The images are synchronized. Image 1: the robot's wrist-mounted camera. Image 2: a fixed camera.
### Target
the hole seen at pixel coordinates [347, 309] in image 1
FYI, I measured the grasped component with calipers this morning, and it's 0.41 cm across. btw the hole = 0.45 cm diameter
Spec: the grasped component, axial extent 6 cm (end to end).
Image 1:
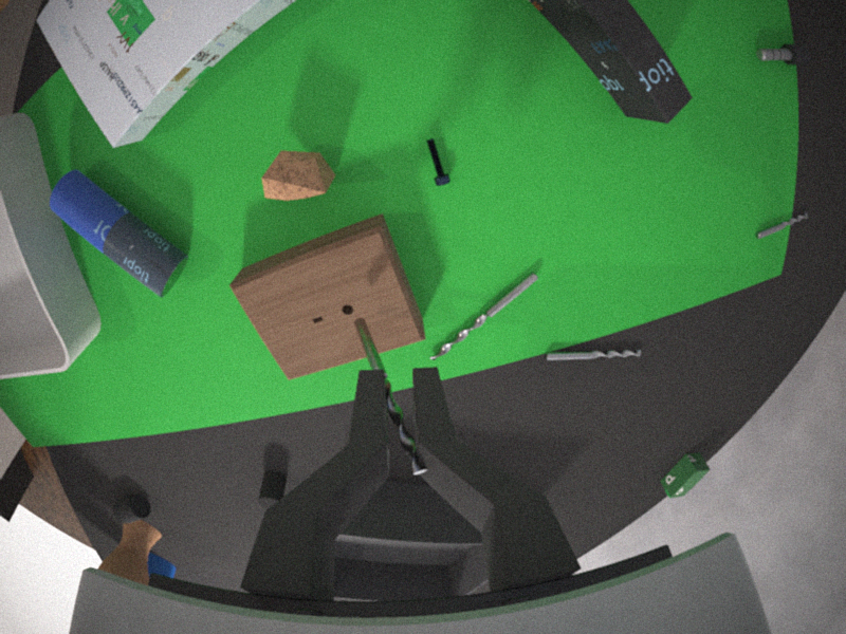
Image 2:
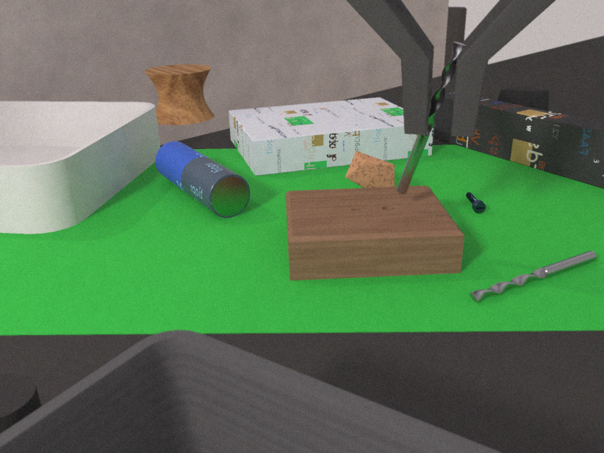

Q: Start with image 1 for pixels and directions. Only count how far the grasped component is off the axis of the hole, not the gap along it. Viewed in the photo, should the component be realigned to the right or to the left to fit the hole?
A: Left
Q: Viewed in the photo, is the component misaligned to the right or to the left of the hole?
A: Right
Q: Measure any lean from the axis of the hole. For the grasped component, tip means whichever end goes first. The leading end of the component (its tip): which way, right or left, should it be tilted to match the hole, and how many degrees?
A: Right, 19°
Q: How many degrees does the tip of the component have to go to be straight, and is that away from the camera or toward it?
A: 8°, away from the camera
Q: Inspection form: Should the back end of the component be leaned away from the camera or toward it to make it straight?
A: The back end should be leaned 8° toward the camera.
